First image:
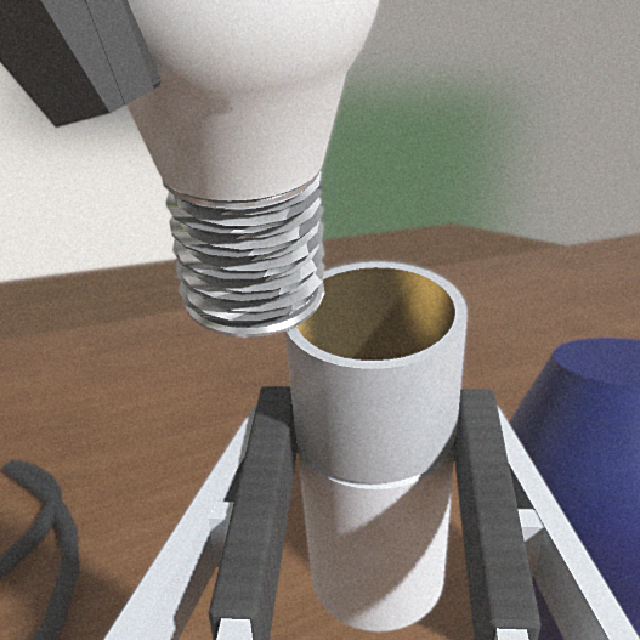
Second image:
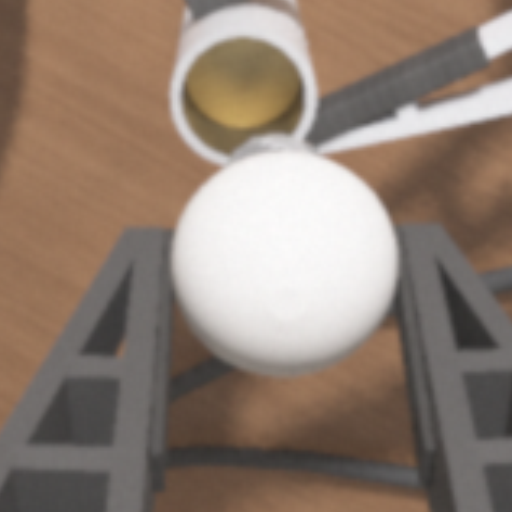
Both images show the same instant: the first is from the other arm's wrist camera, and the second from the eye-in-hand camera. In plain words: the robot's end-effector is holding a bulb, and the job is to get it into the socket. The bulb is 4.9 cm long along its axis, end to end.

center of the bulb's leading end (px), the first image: (253, 297)
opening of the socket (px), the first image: (374, 310)
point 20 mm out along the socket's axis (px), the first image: (372, 140)
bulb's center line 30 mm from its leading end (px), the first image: (228, 21)
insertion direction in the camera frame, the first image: [0.06, 0.72, 0.69]
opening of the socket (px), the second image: (243, 98)
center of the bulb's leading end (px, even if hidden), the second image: (276, 187)
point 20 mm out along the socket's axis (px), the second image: (244, 137)
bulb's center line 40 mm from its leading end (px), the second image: (285, 278)
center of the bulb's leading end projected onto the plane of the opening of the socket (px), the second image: (276, 185)
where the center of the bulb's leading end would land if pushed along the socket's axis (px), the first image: (254, 304)
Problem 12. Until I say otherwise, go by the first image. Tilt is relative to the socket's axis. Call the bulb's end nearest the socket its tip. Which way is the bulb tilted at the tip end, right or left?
Left
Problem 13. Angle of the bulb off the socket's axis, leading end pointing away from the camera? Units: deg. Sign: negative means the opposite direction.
1.4
